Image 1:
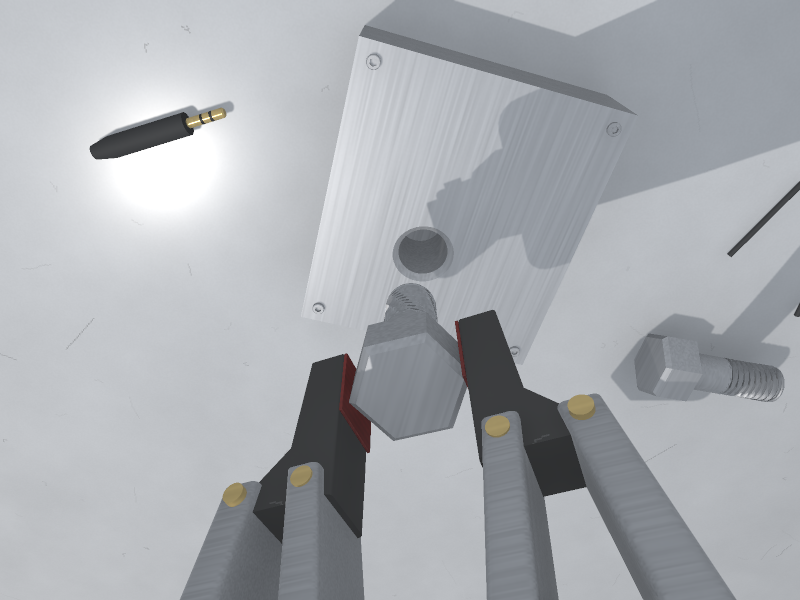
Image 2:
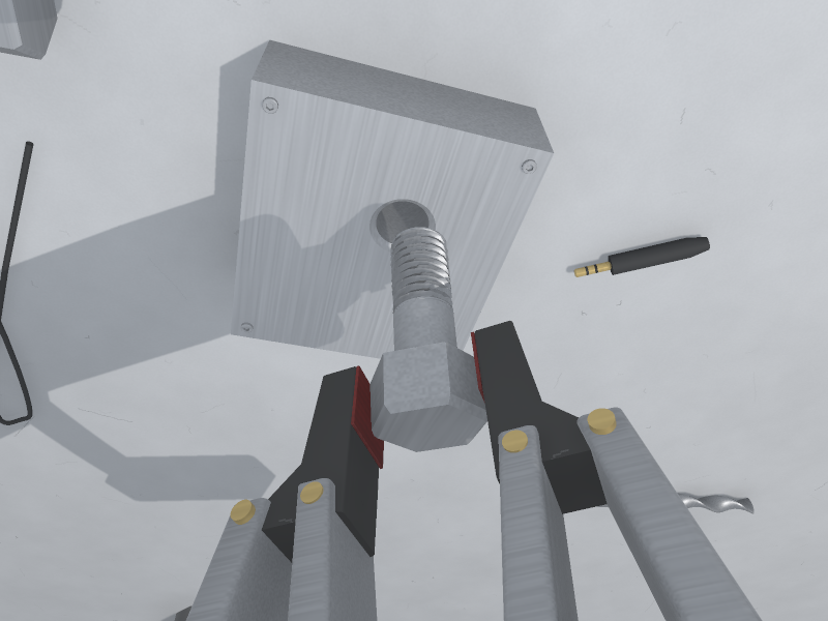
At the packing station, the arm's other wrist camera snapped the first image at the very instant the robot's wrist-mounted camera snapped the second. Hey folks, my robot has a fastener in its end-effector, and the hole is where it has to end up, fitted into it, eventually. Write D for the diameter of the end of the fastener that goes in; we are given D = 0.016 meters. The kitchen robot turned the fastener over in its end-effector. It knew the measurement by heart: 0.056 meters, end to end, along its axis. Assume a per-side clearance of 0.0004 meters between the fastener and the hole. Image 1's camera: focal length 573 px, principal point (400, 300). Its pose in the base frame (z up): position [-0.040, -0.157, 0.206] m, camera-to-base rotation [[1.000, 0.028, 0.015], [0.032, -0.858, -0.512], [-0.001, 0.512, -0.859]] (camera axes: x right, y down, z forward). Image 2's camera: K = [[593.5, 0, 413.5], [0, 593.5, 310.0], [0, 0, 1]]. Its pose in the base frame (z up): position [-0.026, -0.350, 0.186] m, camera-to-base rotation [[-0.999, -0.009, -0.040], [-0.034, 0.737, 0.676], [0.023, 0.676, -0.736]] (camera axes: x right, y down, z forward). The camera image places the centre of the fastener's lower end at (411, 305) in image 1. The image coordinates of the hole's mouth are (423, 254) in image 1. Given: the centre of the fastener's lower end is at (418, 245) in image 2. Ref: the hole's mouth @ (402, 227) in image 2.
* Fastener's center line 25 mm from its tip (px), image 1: (410, 337)
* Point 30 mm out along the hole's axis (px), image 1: (426, 299)
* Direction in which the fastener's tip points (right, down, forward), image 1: [0.02, -0.34, 0.94]
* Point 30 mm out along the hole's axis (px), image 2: (403, 289)
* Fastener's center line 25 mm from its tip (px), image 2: (423, 317)
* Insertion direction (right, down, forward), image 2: [-0.02, -0.68, 0.74]
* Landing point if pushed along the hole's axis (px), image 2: (416, 205)
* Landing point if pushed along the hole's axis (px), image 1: (410, 275)

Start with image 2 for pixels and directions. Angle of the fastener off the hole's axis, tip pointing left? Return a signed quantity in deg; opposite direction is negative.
1

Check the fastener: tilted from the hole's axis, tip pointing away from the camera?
No

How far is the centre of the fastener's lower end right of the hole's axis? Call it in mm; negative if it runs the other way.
4.6

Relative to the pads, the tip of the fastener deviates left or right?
Right

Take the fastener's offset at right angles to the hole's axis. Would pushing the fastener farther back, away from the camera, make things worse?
No

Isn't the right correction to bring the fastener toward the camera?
No
